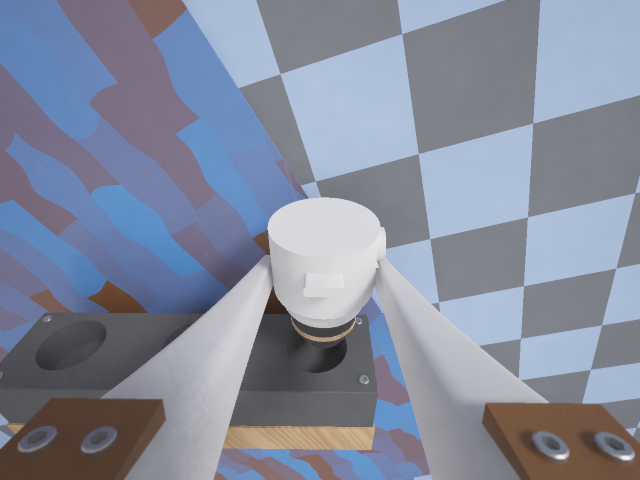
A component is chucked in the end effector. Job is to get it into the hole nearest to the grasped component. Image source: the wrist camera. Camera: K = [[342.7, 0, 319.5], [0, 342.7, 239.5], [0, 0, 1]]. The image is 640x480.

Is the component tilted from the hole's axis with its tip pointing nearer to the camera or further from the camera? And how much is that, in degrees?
0°
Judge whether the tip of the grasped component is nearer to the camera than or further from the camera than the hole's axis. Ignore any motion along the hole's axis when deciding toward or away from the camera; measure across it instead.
Further
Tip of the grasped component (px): (323,332)
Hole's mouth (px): (316,345)
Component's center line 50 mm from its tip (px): (323,244)
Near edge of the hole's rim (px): (316,372)
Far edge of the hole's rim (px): (316,322)
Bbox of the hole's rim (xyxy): [285, 322, 346, 372]
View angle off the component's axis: 40°
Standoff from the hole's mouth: 7.3 mm
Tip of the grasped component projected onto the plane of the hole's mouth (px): (323,342)
